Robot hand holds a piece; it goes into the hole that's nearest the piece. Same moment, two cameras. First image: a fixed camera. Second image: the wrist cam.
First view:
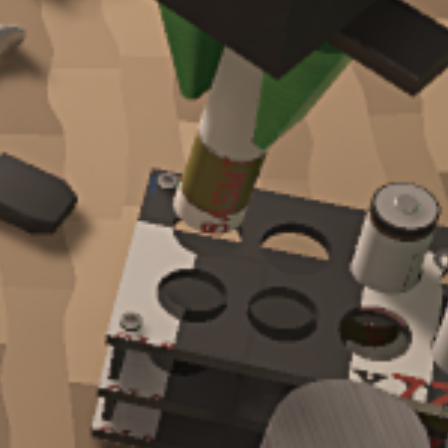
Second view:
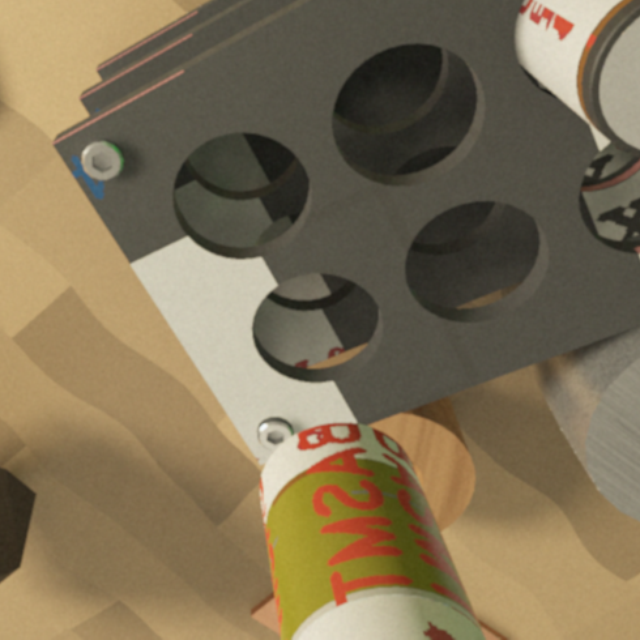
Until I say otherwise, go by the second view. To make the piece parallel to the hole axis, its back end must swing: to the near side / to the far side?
Far side
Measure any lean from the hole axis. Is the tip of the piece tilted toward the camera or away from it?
away
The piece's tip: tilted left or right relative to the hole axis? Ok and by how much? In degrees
Left, 5°
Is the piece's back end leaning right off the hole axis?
Yes
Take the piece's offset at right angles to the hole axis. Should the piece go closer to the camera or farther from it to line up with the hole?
Closer
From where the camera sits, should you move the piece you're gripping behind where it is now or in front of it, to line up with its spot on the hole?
In front
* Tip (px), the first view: (208, 209)
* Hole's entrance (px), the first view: (192, 295)
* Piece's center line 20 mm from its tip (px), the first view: (228, 153)
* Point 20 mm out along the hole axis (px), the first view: (203, 244)
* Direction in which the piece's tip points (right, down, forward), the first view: [-0.12, 0.58, 0.80]
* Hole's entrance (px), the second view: (316, 330)
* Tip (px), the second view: (336, 485)
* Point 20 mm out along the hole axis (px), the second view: (328, 409)
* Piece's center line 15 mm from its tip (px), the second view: (361, 576)
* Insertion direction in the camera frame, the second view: [0.11, -0.46, 0.88]
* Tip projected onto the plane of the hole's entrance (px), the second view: (315, 334)
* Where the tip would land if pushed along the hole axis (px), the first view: (190, 296)
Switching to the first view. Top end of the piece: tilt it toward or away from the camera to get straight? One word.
toward
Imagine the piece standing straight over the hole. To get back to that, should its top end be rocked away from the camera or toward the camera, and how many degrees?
Toward the camera, 2 degrees.
